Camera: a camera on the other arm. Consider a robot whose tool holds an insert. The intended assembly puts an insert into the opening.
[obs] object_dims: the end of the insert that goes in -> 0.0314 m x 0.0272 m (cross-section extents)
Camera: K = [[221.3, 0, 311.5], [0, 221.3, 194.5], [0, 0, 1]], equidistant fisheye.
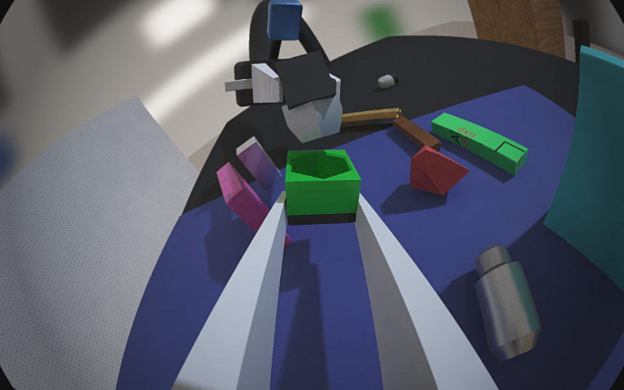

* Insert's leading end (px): (320, 137)
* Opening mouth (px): (319, 162)
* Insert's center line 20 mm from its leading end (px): (308, 100)
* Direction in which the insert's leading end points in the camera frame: [0.29, 0.93, 0.22]
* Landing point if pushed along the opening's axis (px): (319, 157)
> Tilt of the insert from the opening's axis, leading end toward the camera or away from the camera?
Toward
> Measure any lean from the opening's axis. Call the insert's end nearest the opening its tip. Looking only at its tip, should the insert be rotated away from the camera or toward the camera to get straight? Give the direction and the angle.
Away from the camera, 18°
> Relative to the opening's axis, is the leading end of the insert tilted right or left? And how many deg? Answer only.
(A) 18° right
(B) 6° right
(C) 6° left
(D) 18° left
A
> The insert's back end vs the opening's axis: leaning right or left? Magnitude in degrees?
Left, 18°
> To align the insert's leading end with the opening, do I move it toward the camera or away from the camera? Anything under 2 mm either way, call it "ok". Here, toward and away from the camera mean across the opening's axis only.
Toward
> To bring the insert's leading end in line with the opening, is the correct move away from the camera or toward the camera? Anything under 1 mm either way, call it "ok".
Toward
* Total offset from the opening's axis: 8 mm
